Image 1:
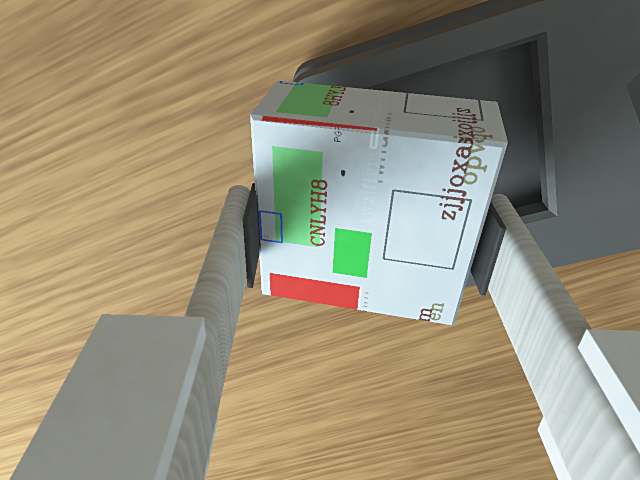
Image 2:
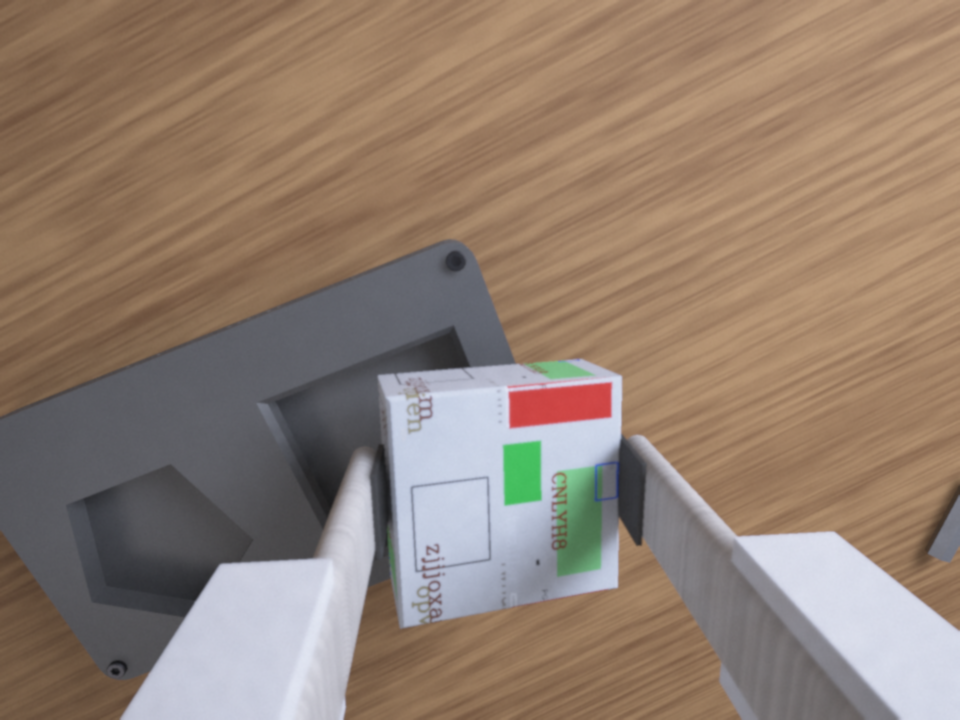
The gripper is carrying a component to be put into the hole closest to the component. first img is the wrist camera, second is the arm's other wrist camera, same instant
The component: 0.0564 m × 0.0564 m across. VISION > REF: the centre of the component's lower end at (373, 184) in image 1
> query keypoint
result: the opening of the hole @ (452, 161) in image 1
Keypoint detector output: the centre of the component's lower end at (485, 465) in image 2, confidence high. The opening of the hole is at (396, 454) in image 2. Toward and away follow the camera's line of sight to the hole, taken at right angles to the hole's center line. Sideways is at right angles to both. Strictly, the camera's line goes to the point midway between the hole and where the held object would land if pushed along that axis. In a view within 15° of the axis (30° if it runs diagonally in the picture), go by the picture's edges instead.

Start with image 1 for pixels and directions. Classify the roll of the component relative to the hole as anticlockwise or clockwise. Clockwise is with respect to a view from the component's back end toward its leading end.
Clockwise

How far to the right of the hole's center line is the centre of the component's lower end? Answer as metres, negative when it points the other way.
-0.0242

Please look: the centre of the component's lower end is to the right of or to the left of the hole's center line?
Left

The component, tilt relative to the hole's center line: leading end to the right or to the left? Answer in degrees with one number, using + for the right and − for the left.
11

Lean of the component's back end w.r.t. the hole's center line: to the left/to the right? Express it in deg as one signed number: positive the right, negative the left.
-11
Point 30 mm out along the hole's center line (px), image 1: (475, 208)
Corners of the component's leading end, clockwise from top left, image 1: (281, 83), (492, 103), (449, 267), (285, 243)
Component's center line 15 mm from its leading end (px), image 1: (367, 211)
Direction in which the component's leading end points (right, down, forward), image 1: [0.20, -0.59, 0.78]
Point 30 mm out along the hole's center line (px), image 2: (389, 504)
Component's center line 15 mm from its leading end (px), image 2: (501, 486)
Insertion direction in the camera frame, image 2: [-0.08, -0.25, 0.96]
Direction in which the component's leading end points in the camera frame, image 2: [-0.25, -0.18, 0.95]
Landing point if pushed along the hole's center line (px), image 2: (481, 444)
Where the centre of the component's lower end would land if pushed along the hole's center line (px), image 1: (370, 163)
